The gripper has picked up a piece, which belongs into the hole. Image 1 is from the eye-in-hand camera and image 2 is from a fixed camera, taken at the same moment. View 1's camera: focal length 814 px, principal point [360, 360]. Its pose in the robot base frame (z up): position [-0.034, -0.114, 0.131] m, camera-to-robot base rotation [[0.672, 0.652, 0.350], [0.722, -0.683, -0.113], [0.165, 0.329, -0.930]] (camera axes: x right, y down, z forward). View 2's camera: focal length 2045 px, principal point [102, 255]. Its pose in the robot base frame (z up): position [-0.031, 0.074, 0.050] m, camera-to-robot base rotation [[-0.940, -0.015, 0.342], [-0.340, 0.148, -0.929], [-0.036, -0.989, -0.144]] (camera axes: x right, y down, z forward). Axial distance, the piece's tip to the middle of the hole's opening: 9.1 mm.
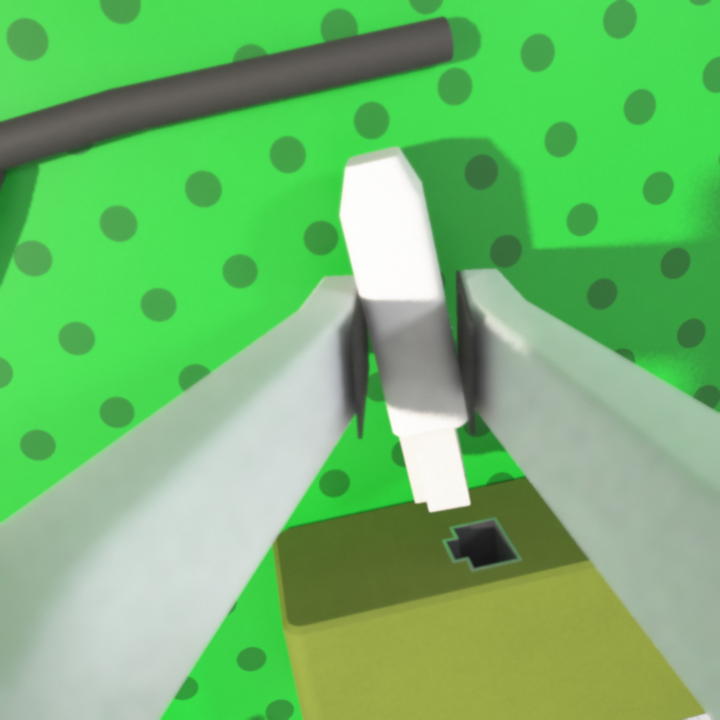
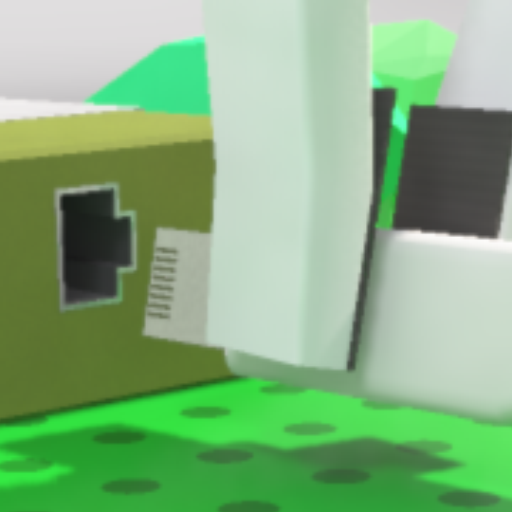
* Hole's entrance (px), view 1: [484, 543]
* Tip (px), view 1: [448, 490]
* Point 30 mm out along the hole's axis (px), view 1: [466, 378]
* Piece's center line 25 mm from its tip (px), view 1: [417, 354]
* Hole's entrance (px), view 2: [89, 246]
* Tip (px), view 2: [171, 283]
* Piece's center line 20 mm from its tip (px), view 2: [304, 303]
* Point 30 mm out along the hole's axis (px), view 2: [263, 274]
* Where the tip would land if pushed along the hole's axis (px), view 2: [121, 274]
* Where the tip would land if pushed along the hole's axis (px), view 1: [453, 536]

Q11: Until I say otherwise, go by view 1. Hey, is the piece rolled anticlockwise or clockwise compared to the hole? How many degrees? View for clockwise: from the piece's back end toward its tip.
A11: 12 degrees clockwise

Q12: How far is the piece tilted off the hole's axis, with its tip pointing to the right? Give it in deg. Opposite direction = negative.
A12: 5

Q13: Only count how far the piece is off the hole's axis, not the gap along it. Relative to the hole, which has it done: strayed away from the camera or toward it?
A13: away

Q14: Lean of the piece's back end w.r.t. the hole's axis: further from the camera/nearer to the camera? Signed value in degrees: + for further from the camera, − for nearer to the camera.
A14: -1

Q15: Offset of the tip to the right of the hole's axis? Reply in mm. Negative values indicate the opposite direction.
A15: -5.0
